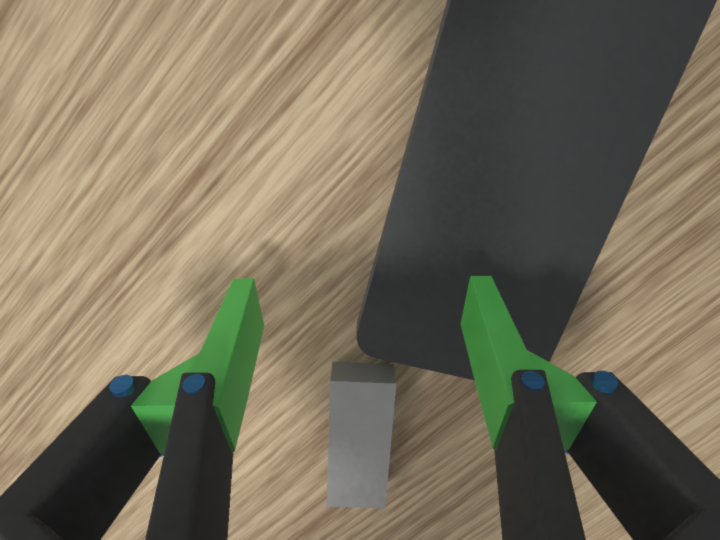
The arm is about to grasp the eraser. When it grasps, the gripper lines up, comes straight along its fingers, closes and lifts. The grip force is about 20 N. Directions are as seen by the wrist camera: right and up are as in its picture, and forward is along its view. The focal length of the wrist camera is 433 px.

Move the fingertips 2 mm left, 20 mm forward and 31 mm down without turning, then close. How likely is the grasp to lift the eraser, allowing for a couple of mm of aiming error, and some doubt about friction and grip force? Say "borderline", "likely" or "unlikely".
likely

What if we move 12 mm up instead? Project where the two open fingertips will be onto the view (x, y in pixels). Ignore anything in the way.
(259, 263) and (465, 261)
